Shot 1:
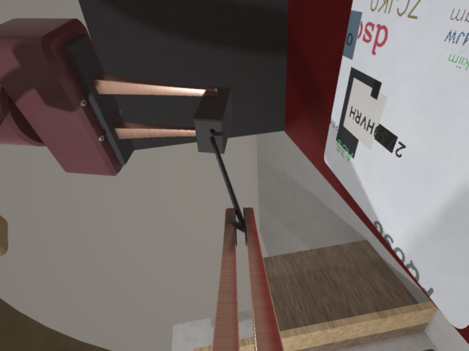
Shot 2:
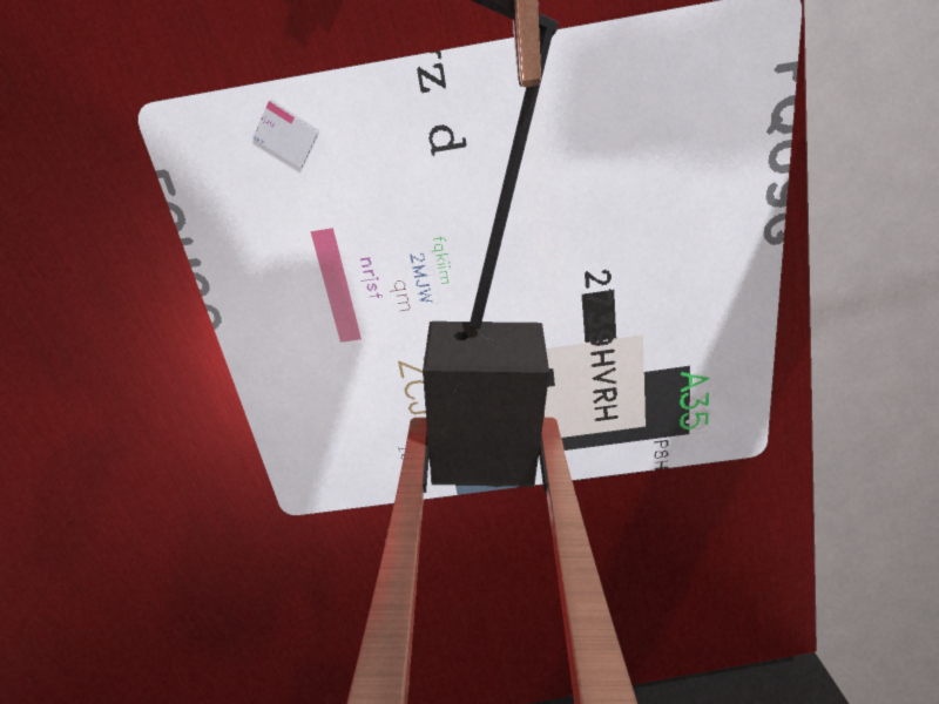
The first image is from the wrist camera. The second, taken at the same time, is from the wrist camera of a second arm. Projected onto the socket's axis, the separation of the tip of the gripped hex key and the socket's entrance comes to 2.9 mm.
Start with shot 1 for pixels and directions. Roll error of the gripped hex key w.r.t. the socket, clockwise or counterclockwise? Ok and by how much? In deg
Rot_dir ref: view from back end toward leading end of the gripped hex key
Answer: Unclear from this view: somewhere between 11° counterclockwise and 42° counterclockwise. I'd look again from closer, or from another side.

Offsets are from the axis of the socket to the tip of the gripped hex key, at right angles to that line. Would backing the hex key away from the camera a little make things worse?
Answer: Yes

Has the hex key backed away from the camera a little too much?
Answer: Yes

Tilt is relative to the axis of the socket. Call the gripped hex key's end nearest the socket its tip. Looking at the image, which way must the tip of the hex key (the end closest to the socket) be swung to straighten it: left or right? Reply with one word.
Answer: right

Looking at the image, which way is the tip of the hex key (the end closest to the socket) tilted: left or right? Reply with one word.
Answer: left

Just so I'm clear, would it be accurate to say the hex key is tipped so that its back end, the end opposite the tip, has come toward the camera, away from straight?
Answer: No

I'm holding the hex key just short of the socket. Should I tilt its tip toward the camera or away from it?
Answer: Away from the camera.
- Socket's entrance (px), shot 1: (212, 131)
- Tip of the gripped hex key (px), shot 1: (211, 137)
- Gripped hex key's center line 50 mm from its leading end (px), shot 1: (233, 197)
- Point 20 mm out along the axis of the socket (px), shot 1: (206, 149)
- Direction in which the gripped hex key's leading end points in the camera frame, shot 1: [-0.31, -0.82, 0.48]
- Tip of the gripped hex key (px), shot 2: (474, 327)
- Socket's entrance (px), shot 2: (461, 335)
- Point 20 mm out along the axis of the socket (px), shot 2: (460, 269)
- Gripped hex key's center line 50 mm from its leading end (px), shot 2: (523, 125)
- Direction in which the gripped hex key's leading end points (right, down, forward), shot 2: [-0.23, 0.94, 0.24]
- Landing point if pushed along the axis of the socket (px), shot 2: (474, 336)
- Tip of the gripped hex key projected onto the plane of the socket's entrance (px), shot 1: (212, 135)
